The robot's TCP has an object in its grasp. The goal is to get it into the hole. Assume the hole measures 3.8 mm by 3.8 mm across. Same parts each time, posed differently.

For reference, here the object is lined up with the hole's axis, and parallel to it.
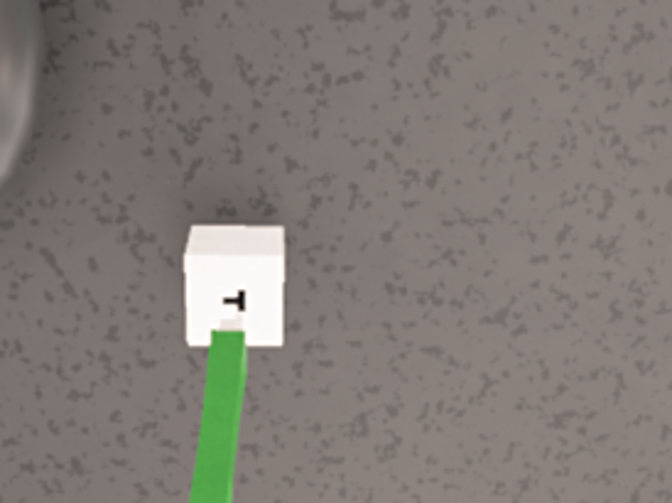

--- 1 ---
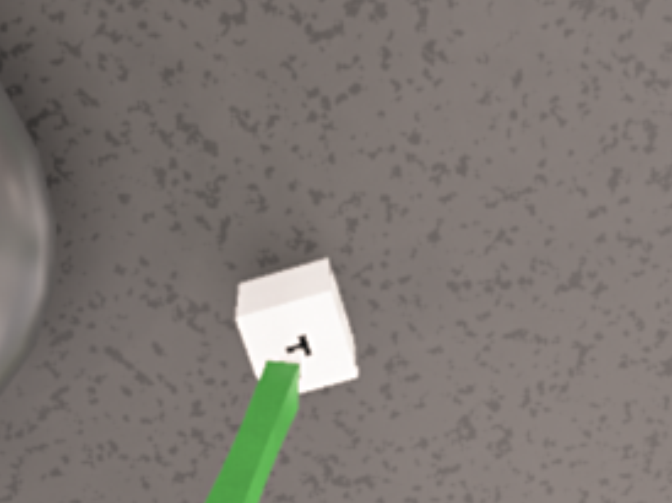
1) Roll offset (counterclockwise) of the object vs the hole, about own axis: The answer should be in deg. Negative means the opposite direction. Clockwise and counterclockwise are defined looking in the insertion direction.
-20

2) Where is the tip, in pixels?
(292, 360)

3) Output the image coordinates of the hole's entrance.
(297, 347)

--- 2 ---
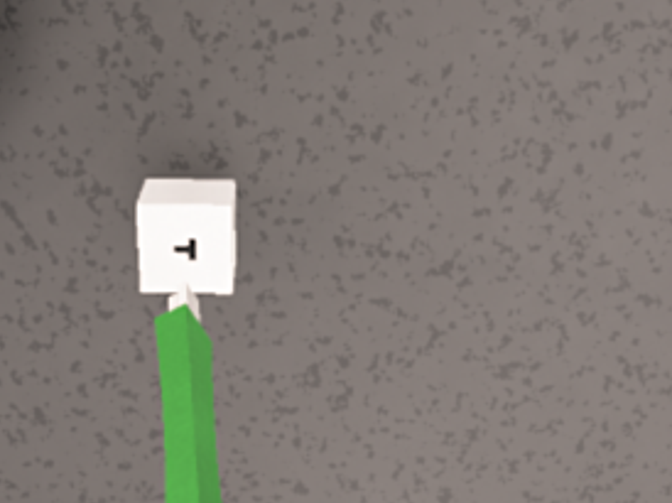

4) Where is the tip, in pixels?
(181, 295)

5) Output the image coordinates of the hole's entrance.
(185, 249)

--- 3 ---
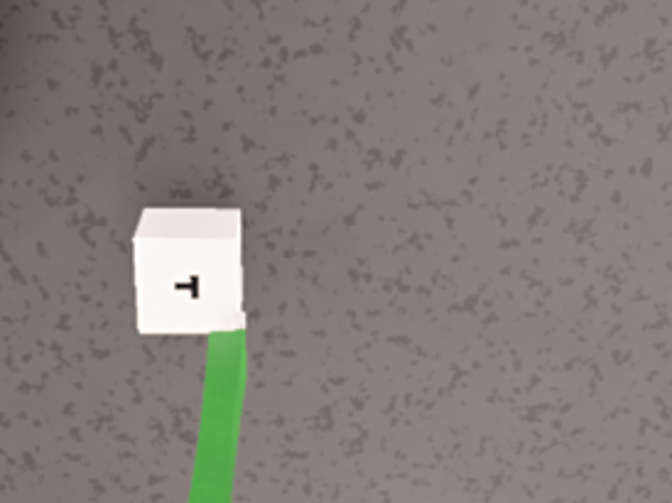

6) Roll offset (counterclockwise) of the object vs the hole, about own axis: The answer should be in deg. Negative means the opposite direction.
2

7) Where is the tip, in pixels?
(231, 322)

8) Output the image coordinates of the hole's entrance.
(187, 286)

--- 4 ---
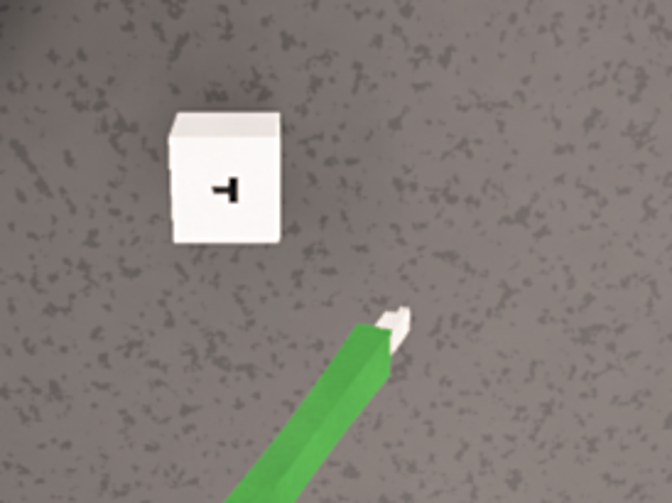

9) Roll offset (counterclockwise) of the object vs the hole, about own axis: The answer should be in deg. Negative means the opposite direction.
0

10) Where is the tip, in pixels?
(397, 317)

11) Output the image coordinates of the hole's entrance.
(225, 190)

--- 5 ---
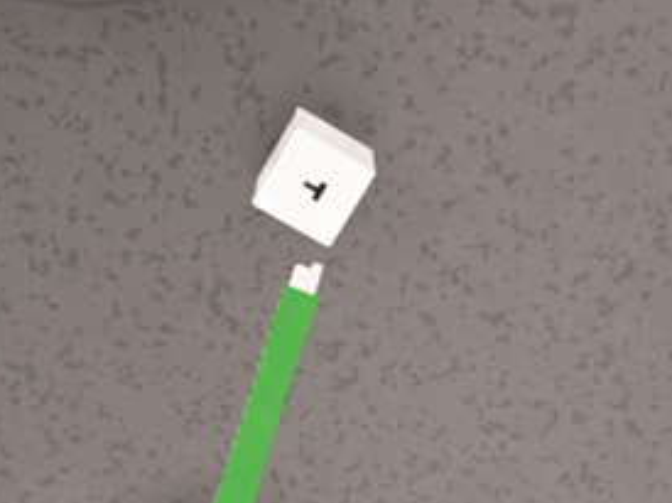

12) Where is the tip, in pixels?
(307, 271)

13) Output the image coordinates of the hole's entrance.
(313, 188)

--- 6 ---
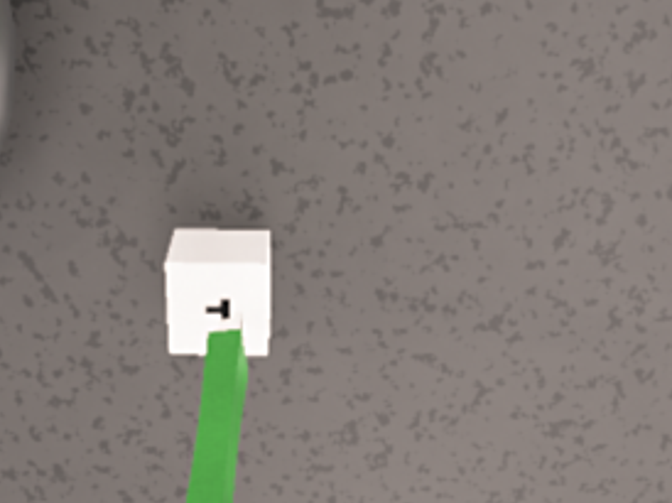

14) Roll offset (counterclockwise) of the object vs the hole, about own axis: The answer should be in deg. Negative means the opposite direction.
6

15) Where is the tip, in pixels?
(231, 322)

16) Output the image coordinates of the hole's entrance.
(217, 309)

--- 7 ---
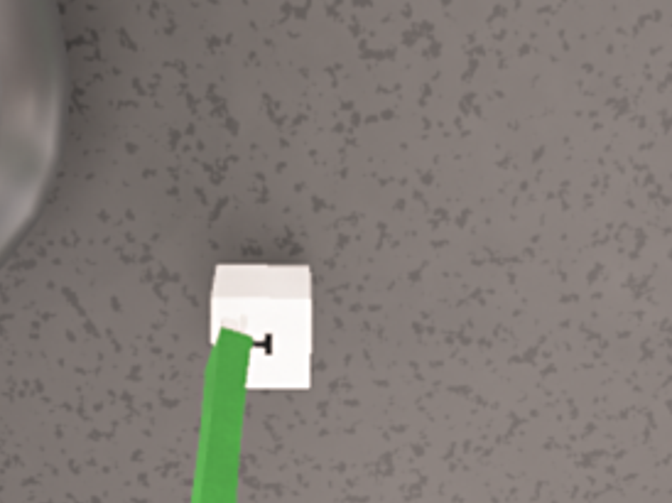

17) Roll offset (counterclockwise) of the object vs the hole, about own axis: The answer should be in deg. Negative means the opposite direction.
-18

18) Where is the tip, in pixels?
(233, 322)

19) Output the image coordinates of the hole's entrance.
(261, 343)
